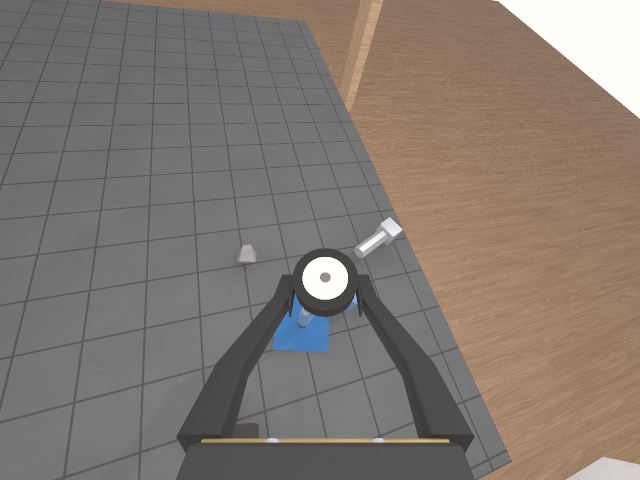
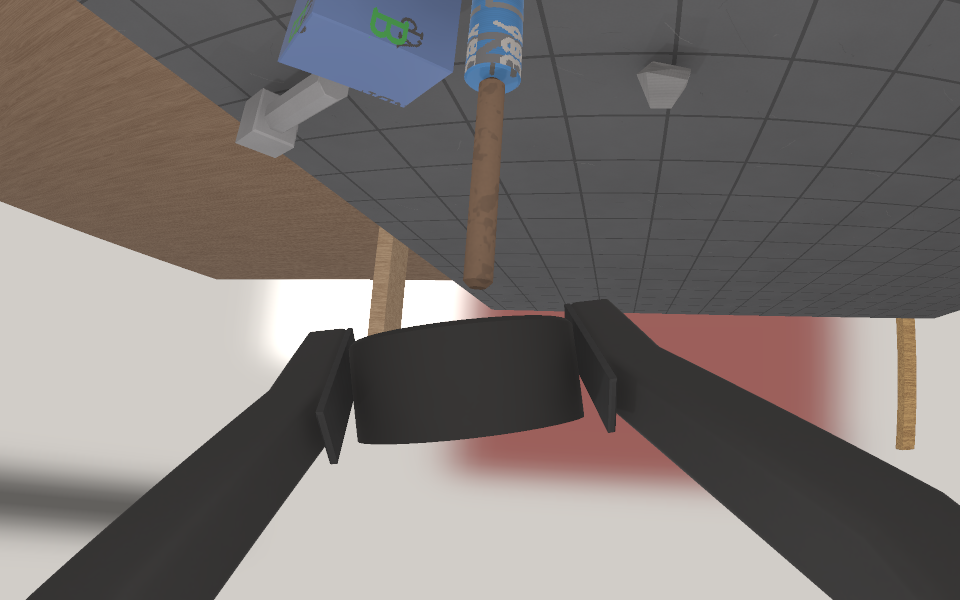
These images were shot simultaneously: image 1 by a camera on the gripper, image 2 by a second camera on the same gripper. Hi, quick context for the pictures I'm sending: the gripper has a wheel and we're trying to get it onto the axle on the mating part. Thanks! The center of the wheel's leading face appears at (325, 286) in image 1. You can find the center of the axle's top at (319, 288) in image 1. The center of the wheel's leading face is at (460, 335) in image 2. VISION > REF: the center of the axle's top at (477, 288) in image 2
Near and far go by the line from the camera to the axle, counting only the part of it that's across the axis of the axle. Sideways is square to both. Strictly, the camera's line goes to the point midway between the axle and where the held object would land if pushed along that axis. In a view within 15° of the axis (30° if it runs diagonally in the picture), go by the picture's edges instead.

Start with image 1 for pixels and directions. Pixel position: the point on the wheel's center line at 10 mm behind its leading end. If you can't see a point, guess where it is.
(325, 281)
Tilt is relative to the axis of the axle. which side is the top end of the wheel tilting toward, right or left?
left
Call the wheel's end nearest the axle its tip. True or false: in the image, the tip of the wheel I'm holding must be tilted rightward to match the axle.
False
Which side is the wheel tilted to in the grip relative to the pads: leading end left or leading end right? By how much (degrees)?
0 deg
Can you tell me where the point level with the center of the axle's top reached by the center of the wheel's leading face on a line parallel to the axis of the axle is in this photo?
(322, 291)
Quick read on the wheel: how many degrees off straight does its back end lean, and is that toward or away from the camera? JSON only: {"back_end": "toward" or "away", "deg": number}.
{"back_end": "toward", "deg": 5}
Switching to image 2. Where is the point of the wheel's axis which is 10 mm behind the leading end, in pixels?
(466, 389)
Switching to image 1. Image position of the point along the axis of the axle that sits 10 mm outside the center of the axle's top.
(321, 284)
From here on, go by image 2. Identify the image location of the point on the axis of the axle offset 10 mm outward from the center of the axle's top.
(473, 340)
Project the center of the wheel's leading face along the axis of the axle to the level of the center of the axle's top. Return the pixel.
(464, 285)
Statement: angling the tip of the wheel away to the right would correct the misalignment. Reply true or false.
true
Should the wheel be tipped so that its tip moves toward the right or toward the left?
Its tip should move toward the right.
